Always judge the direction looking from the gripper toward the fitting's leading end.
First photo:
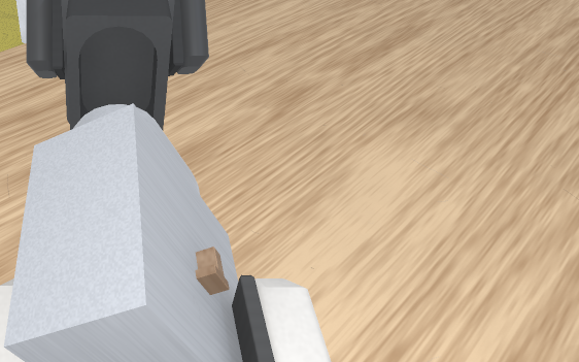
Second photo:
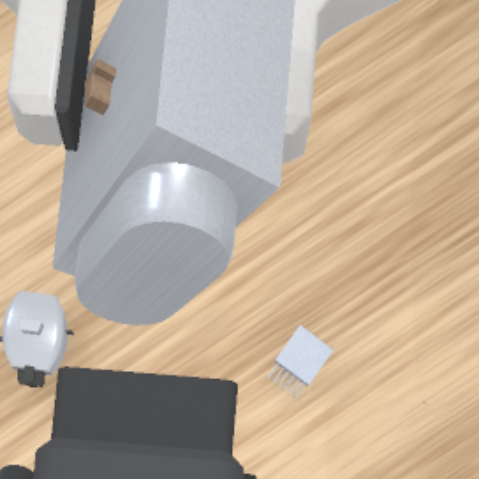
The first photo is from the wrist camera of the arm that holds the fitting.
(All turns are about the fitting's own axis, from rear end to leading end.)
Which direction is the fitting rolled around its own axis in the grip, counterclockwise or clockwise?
Counterclockwise
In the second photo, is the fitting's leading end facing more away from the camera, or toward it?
Toward
